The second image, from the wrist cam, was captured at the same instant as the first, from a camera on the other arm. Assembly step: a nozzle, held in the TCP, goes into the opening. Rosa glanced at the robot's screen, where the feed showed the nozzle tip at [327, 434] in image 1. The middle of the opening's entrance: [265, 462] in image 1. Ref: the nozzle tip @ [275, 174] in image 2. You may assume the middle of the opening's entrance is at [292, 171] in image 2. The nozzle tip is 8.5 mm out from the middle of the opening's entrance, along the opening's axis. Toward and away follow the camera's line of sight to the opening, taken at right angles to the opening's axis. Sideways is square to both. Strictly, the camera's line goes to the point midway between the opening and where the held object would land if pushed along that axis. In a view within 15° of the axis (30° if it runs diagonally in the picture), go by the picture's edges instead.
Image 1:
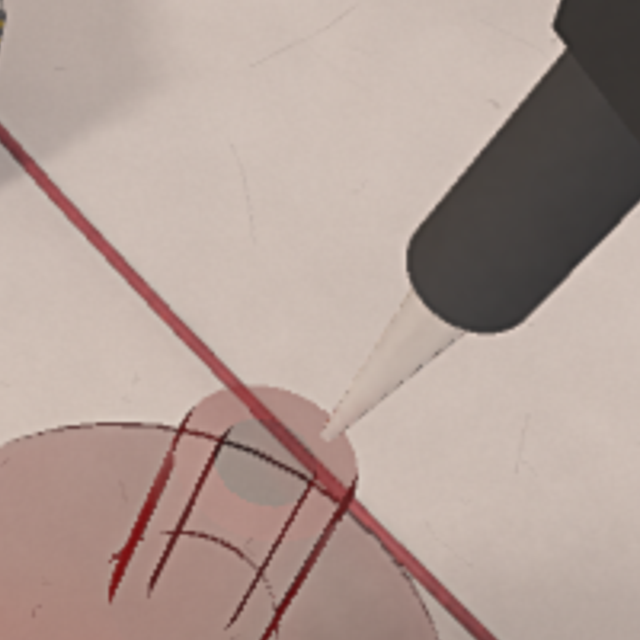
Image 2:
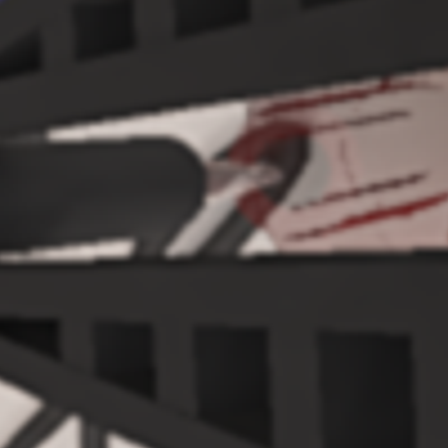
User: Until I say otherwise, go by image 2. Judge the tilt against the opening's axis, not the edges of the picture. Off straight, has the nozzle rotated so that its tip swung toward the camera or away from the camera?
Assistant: Away from the camera
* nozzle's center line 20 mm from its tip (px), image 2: [164, 185]
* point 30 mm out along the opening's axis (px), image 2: [94, 212]
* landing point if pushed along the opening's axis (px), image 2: [327, 164]
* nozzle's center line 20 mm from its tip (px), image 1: [465, 280]
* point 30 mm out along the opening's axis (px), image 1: [406, 196]
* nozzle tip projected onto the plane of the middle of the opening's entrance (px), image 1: [291, 499]
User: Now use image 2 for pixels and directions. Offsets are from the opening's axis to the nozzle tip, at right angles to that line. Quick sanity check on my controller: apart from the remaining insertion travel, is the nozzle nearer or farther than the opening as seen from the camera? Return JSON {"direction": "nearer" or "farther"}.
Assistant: {"direction": "nearer"}
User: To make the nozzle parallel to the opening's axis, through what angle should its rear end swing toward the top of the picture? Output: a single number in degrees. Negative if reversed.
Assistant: -3.0
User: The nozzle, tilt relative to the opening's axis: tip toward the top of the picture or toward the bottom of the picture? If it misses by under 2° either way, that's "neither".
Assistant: down
